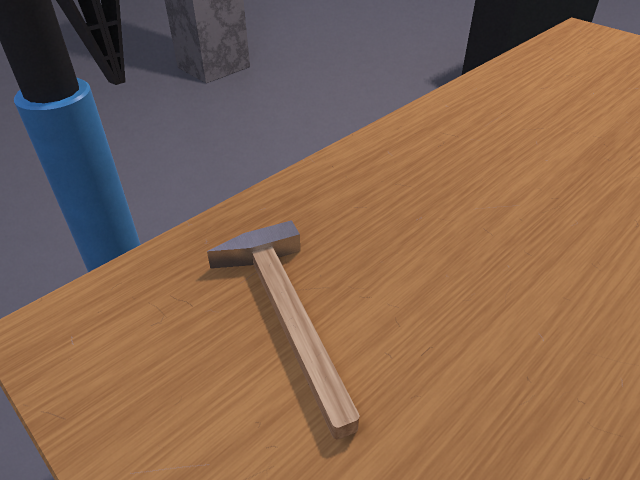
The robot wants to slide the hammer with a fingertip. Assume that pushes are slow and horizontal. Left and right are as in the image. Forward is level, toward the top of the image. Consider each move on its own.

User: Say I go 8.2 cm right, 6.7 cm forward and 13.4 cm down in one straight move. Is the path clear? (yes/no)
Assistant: yes

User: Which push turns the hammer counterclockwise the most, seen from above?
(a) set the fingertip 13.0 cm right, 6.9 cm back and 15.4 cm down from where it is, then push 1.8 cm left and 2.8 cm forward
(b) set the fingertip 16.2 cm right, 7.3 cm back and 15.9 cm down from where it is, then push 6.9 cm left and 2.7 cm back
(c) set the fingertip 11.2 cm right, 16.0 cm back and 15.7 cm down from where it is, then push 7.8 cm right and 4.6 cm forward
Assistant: (c)

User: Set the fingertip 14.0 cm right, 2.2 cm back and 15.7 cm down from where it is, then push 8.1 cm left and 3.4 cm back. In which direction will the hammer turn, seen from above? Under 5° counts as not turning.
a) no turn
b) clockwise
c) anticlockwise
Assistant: b

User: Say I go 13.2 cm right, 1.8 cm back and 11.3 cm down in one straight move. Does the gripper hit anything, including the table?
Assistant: No.

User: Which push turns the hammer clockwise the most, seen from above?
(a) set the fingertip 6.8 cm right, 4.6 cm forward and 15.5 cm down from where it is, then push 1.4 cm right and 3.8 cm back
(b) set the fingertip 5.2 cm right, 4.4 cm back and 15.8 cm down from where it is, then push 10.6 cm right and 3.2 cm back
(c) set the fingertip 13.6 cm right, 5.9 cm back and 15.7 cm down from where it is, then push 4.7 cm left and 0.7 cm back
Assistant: (c)

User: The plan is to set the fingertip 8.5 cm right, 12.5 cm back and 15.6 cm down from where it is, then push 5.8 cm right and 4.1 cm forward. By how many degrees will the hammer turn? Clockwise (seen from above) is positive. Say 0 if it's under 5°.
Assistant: -19

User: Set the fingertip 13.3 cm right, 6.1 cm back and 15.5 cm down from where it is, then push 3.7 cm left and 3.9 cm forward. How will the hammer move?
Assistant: It slides, and turns clockwise by about 20° (seen from above).

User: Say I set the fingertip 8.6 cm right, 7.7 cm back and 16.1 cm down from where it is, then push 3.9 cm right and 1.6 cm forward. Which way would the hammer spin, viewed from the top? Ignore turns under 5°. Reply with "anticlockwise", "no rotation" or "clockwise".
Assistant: anticlockwise
